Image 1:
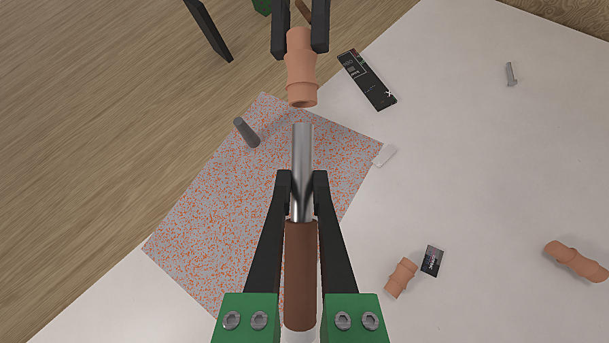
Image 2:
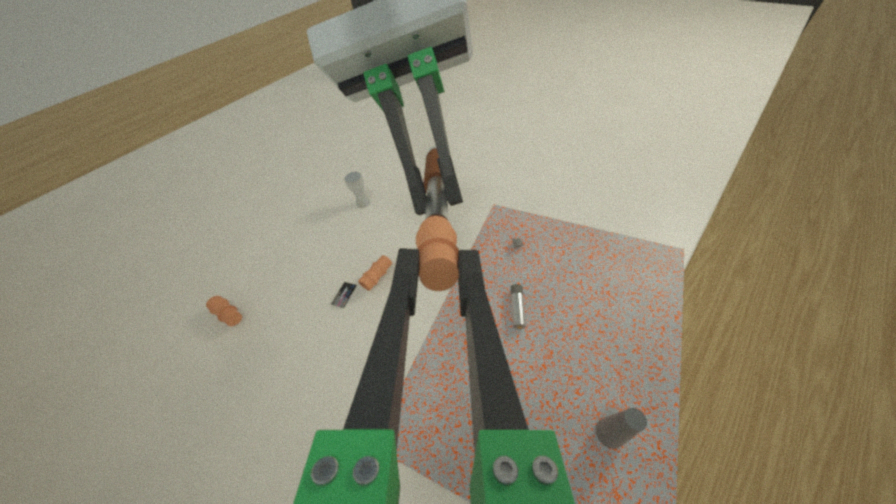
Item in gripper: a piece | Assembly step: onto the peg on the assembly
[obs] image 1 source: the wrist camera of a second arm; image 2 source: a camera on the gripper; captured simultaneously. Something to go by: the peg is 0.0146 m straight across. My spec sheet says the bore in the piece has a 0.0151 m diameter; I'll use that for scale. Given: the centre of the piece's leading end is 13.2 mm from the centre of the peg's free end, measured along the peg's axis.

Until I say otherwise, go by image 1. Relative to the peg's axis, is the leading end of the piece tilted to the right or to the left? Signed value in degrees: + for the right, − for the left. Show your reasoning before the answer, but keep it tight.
Leading end at (302, 104)
30 mm back along its center line: (300, 58)
If it were straight, that would be at (303, 60)
The difference has a component of 2.8 px to the left
At about 1.51 px/mm, that's 2.8 / 1.51 = 1.9 mm
Its rear end leans asin(1.9 / 30) = 4° that way, so its leading end points to the right
So: +4

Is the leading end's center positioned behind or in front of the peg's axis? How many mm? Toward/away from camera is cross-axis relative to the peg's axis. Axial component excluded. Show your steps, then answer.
Image 1: leading end at (302, 104), peg at (302, 125)
Image 2: leading end at (435, 231), peg at (436, 224)
Let g be the gap along the axis, d the offset away from image 1's camera, and s the offset to the right in image 1
s ≈ -0.1 mm
In image 1 it looks 13.4 mm out along the axis: 0.97 g - 0.24 d = 13.4
In image 2 it looks 4.3 mm out along the axis: 0.47 g + 0.83 d + 0.28 s = 4.3
Solving: g = 13.2 mm, d = -2.3 mm
So: in front, 2.3 mm

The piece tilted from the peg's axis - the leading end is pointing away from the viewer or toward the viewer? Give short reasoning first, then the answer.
Leading end at (302, 104)
30 mm back along its center line: (300, 58)
If it were straight, that would be at (303, 60)
The difference has a component of 1.6 px toward the viewer
At about 0.82 px/mm, that's 1.6 / 0.82 = 2.0 mm
Its rear end leans asin(2.0 / 30) = 4° that way, so its leading end points away from the viewer
So: away

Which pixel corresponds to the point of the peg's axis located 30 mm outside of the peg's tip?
(303, 81)

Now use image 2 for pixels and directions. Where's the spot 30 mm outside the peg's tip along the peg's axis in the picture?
(436, 251)

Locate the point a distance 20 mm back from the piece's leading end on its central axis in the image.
(436, 248)

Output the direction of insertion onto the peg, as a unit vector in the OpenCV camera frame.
[-0.03, -0.55, 0.84]

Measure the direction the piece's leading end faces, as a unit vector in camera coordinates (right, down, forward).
[-0.07, -0.48, 0.88]

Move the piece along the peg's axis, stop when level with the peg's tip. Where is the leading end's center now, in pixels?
(435, 220)

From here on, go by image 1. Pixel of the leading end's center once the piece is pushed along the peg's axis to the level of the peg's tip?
(302, 124)
